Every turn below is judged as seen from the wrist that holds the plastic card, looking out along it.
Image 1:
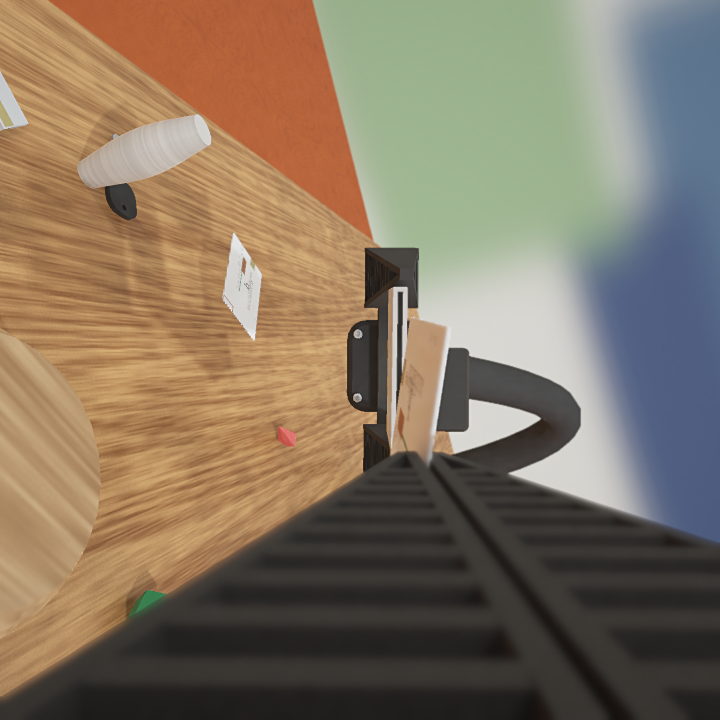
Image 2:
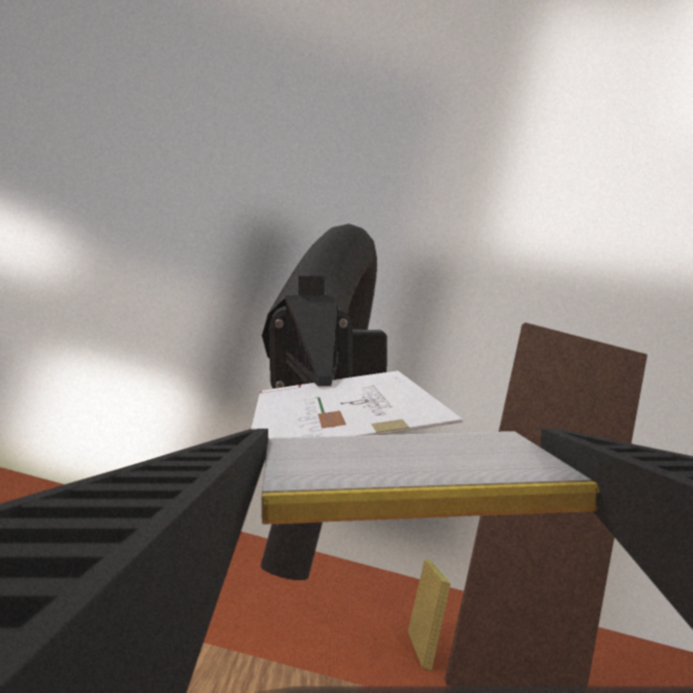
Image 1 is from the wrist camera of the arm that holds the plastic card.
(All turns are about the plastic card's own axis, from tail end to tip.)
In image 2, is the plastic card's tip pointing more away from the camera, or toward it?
toward
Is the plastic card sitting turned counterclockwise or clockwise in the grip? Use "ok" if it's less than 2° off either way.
clockwise
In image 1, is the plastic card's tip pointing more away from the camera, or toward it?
away
